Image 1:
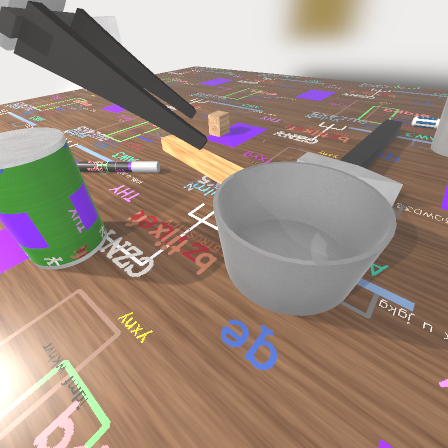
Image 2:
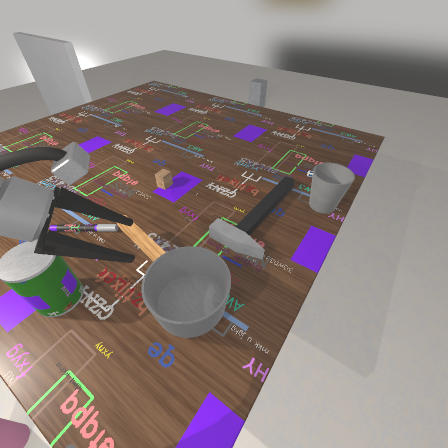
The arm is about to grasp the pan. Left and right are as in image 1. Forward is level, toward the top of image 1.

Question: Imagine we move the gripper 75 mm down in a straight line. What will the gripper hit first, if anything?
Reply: The pan
